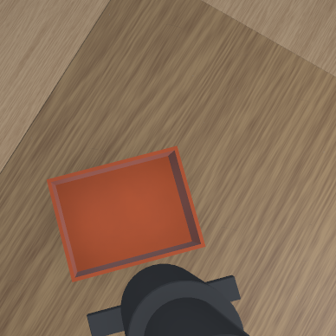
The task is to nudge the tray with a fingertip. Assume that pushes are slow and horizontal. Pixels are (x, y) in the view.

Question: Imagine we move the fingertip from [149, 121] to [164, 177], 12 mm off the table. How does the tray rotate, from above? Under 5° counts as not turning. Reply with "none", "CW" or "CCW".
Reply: CW

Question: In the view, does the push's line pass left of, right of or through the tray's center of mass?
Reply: Right of it

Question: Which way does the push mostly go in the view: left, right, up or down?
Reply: down
